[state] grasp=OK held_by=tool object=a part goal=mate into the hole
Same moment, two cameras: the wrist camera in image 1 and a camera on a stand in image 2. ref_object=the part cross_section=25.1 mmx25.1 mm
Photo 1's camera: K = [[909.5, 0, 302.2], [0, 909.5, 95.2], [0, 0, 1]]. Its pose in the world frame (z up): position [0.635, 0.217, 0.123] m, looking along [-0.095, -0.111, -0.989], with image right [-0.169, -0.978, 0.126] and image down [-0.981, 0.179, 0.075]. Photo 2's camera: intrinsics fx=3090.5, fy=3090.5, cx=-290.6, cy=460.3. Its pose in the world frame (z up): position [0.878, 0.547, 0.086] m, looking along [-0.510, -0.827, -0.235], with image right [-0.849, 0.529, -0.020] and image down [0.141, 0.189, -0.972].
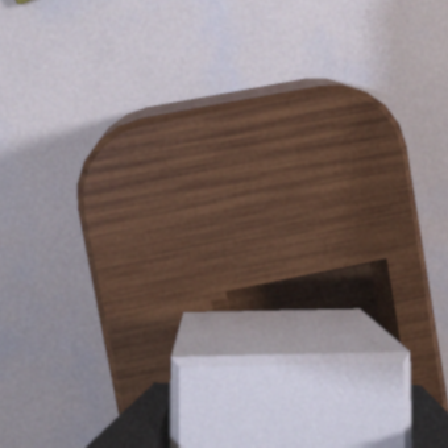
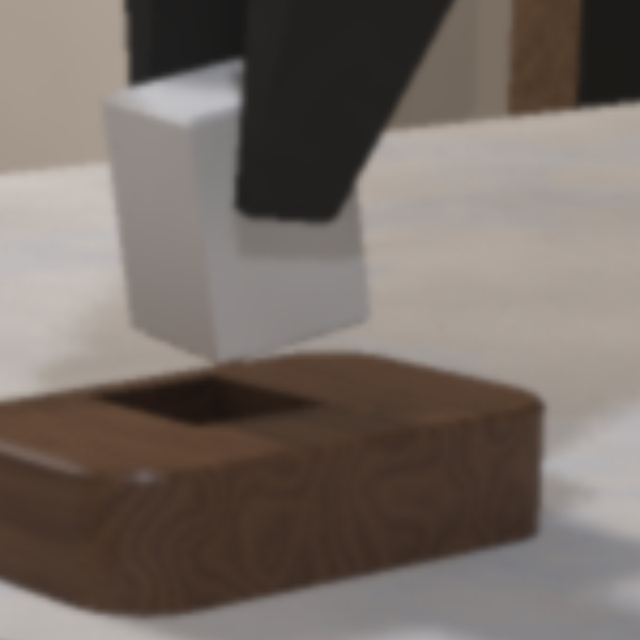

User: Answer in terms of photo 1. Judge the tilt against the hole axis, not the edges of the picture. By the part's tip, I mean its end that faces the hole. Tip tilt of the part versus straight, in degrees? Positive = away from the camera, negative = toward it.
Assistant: +10°
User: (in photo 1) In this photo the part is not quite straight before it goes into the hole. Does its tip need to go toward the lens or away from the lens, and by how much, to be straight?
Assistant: Toward the lens, 10°
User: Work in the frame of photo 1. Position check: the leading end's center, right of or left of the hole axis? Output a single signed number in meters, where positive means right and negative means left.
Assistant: -0.0089
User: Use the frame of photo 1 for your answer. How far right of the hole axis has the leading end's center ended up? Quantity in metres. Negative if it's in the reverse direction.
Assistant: -0.0089
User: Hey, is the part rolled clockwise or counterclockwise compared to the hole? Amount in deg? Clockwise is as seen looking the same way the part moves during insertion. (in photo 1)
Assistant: clockwise, 11°
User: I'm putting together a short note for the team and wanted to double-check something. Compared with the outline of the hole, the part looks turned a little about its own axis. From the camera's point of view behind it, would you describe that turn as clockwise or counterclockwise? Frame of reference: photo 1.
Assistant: Clockwise
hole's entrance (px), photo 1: (320, 353)
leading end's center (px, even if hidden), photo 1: (272, 400)
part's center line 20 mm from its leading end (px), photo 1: (282, 438)
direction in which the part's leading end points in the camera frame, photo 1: [-0.09, 0.10, 0.99]
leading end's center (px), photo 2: (249, 327)
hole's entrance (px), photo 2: (205, 400)
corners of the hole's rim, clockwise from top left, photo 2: (83, 396), (214, 374), (330, 403), (196, 427)
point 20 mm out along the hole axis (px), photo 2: (207, 266)
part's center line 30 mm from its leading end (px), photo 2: (225, 127)
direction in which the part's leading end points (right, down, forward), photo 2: [0.17, 0.93, 0.32]
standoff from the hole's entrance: 0.0123 m
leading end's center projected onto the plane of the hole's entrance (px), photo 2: (248, 410)
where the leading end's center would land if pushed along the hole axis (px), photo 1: (265, 367)
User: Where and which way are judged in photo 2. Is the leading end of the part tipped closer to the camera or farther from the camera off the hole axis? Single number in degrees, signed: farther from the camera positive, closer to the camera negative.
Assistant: 7
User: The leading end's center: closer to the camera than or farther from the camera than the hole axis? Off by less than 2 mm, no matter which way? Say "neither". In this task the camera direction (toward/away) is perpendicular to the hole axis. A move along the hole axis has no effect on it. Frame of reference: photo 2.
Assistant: closer
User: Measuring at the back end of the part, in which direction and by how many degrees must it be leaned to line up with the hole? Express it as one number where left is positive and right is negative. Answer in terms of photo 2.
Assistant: -8°
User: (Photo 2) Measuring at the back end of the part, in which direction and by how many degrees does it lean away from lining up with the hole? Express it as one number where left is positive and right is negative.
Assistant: +8°
